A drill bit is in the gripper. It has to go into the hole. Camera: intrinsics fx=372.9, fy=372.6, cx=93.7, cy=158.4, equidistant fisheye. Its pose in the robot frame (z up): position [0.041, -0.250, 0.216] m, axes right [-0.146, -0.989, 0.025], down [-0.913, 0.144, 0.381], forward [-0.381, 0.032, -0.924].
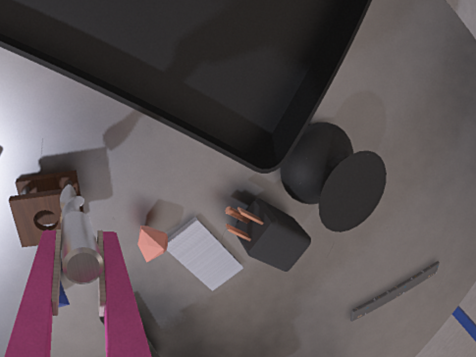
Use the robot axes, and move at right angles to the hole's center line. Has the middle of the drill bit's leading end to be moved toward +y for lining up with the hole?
Yes

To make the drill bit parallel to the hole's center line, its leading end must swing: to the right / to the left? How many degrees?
Right, 2.1 deg

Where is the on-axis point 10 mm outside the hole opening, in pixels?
[44, 231]

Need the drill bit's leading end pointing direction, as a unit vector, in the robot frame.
[-0.24, 0.11, -0.97]

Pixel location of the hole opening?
[45, 220]

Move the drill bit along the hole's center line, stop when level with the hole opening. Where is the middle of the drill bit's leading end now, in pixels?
[71, 191]

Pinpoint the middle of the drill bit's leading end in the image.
[71, 195]

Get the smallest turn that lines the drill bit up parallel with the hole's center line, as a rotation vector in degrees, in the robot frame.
[-6, -14, 0]

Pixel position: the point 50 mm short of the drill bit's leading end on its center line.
[76, 226]

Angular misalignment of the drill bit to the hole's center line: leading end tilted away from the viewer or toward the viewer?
Away

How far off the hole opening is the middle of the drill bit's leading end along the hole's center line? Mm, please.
4.1 mm

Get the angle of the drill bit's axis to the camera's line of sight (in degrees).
13.7 deg

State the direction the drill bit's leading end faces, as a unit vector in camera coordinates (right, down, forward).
[-0.10, -0.14, 0.99]

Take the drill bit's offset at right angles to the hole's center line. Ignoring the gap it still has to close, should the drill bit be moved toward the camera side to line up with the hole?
No

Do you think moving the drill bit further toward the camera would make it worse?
Yes
